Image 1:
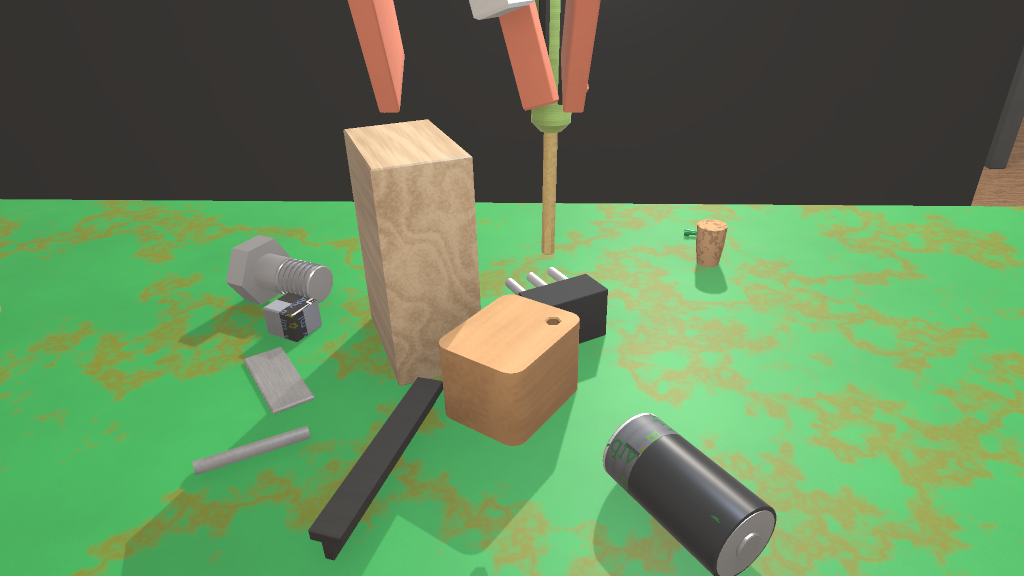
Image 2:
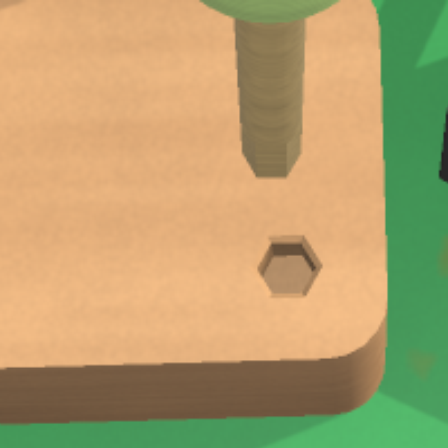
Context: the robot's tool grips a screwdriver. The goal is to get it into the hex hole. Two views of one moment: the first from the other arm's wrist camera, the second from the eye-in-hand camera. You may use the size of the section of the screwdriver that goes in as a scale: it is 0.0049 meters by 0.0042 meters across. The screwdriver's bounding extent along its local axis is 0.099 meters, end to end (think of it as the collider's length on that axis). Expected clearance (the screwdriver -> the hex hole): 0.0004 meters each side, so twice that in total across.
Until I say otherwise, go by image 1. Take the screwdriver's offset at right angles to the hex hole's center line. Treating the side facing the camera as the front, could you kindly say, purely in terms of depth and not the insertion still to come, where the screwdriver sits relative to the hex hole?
Behind it

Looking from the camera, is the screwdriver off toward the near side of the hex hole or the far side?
Far side

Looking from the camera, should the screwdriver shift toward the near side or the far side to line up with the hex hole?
Near side

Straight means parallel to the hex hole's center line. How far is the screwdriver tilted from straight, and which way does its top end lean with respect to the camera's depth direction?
2 degrees, top end away from the camera

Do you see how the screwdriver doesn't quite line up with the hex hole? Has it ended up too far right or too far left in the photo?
It's ended up too far left.

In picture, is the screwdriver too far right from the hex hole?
No
